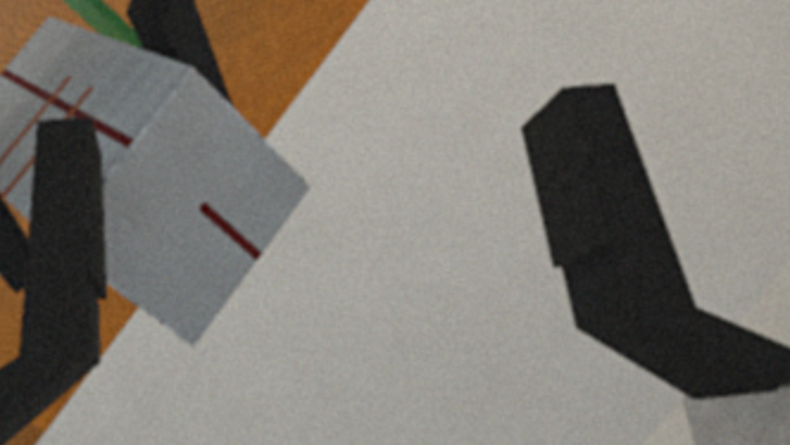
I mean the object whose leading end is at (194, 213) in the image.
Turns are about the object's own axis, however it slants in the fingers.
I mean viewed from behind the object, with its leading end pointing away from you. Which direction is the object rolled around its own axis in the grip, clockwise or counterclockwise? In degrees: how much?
clockwise, 18 degrees
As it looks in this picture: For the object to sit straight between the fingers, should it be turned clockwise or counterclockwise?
clockwise
